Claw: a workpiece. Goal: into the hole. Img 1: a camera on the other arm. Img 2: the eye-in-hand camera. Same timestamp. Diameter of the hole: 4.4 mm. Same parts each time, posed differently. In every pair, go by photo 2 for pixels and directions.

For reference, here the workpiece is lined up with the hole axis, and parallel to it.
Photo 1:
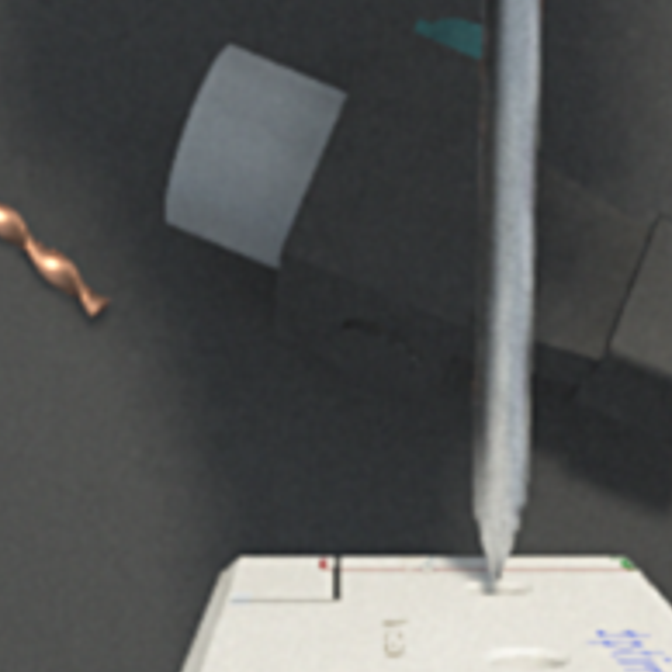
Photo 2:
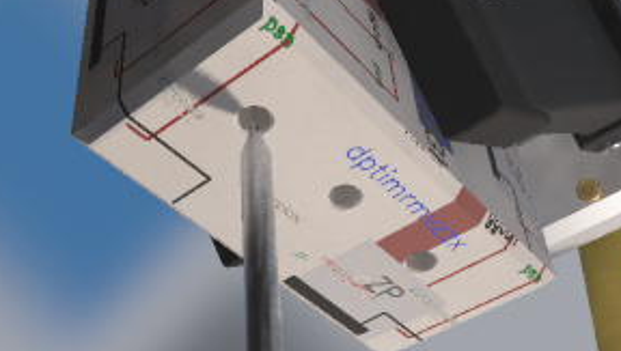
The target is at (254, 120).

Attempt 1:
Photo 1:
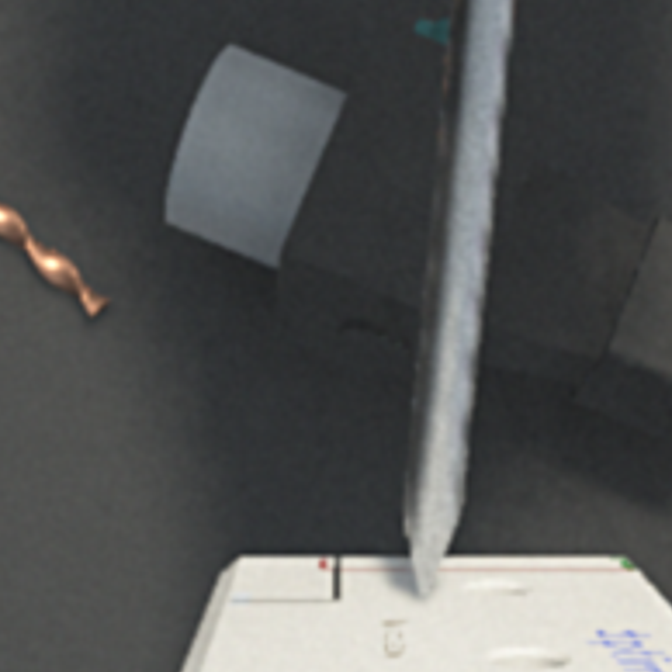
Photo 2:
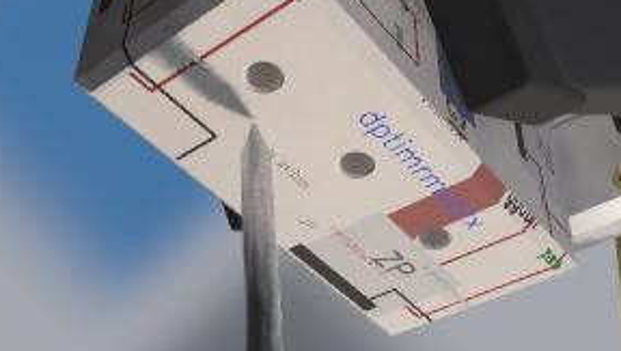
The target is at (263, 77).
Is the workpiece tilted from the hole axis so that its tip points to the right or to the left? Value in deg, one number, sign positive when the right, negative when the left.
-5
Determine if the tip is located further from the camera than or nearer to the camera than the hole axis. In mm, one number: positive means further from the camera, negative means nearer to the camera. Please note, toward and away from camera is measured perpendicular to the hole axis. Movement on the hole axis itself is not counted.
7.3
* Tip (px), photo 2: (254, 124)
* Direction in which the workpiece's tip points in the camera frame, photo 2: [0.00, -0.78, 0.63]

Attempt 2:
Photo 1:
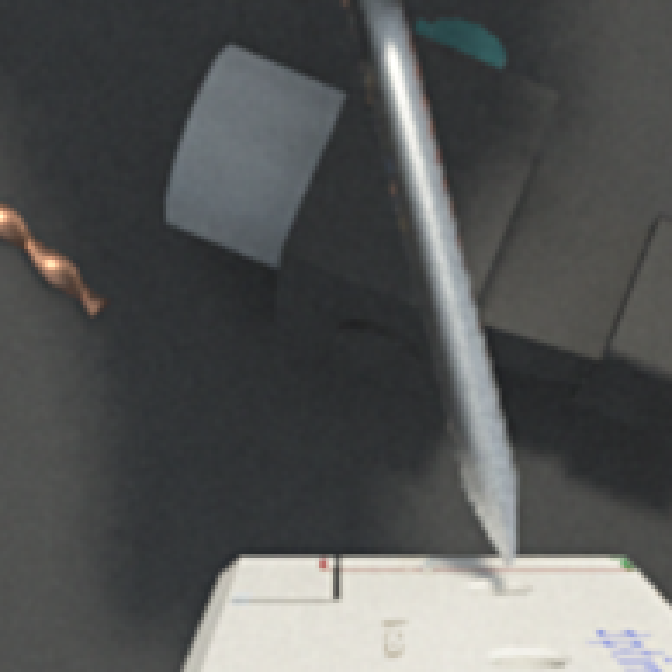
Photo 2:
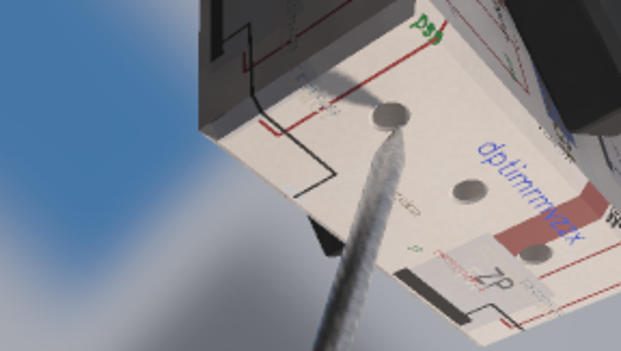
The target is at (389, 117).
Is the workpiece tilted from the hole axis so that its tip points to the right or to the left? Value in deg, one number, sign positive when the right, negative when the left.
18
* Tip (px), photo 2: (399, 126)
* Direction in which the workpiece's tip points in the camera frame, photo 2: [0.32, -0.76, 0.56]

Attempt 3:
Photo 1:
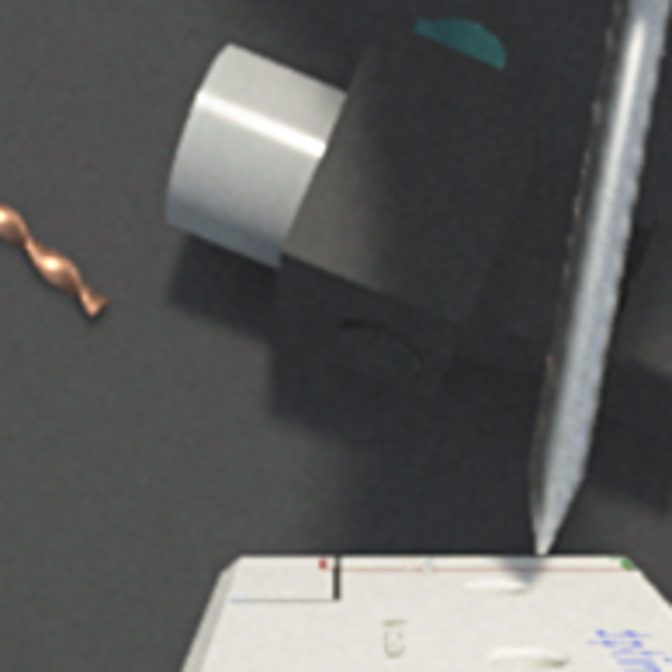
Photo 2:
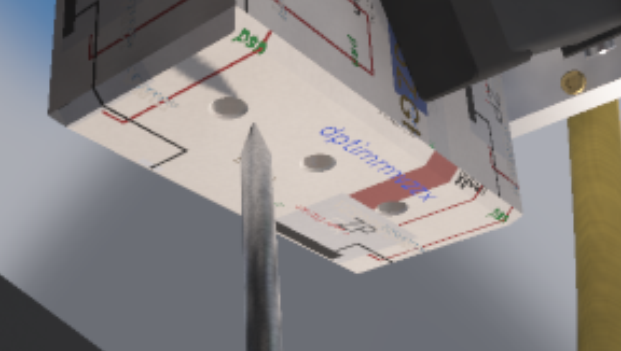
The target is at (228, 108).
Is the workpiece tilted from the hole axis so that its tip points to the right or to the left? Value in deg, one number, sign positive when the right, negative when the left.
0
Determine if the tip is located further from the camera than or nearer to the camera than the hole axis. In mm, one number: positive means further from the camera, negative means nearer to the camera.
-0.4
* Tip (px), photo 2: (254, 124)
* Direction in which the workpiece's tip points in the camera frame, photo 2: [0.00, -0.78, 0.63]

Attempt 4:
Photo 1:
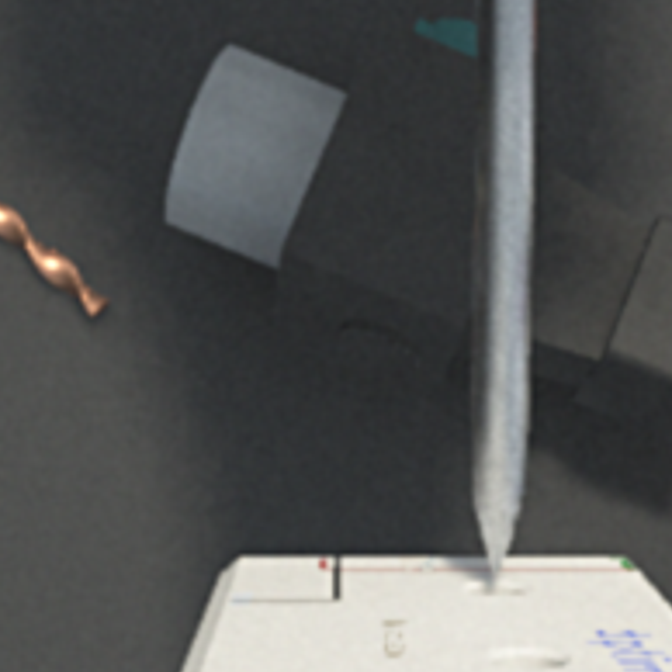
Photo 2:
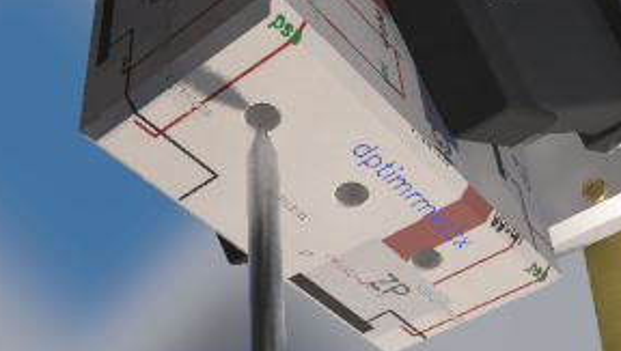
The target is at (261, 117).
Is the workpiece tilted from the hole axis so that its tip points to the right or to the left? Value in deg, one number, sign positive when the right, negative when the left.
1
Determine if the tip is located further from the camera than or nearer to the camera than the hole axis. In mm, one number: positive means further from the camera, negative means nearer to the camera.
0.0
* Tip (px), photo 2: (261, 124)
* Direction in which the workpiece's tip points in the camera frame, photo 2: [0.02, -0.78, 0.63]

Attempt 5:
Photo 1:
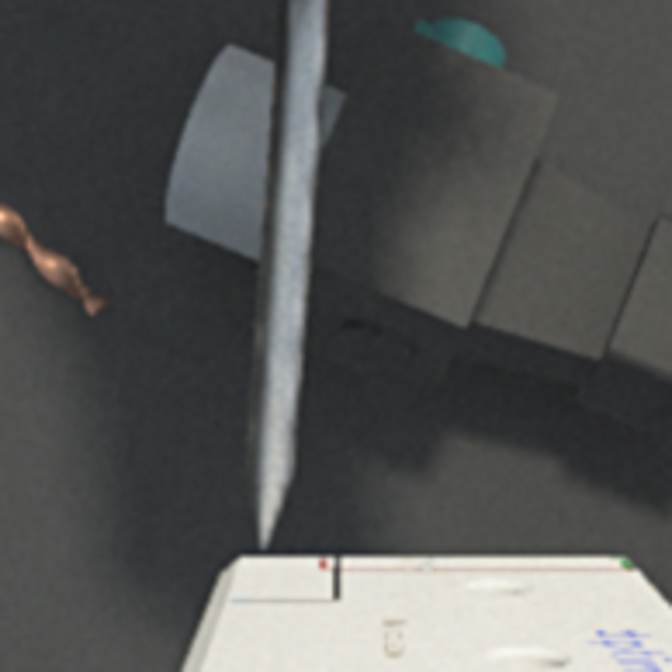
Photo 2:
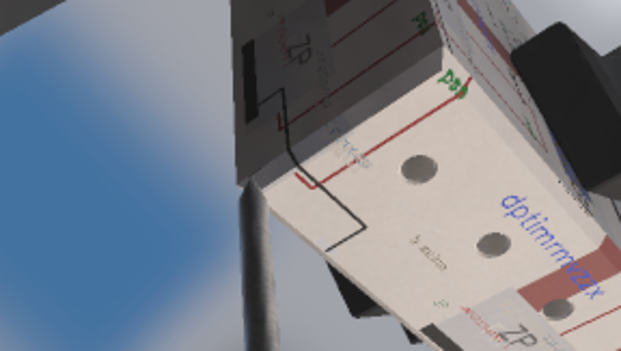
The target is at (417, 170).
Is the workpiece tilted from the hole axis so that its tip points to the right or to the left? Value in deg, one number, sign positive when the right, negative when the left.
-2
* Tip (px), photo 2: (250, 178)
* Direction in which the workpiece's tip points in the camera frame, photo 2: [0.00, -0.63, 0.77]
